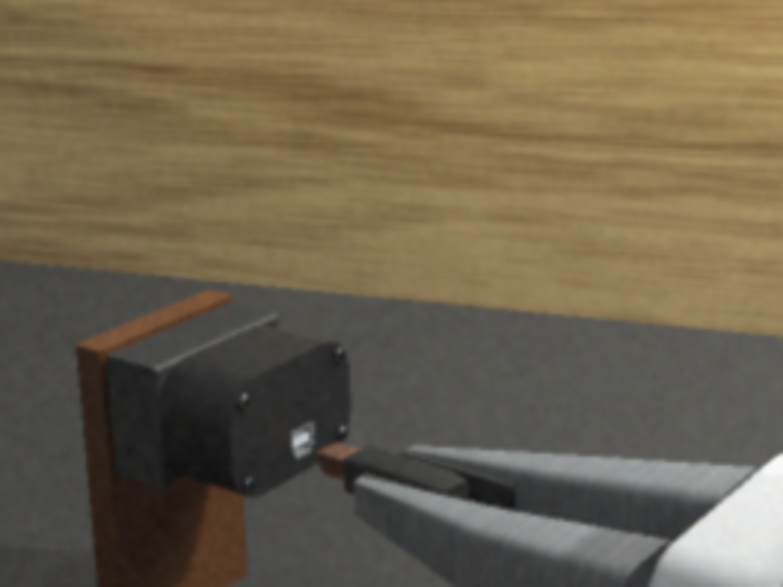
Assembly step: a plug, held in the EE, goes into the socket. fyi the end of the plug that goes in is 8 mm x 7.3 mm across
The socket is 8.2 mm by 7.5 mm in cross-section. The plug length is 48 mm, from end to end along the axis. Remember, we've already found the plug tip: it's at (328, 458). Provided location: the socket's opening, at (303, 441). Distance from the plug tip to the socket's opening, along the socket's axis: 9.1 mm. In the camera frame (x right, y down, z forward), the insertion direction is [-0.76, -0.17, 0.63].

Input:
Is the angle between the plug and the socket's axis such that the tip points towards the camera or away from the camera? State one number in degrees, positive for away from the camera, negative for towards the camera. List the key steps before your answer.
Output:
If it were straight, the plug would be seen about 55° from end-on
It's seen about 46° from end-on
Its tail end leans 55 - 46 = 9° towards the camera, so its tip points away from the camera
=> 9
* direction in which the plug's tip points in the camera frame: [-0.64, -0.15, 0.75]
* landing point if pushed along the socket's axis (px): (302, 451)
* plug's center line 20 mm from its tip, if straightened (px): (386, 475)
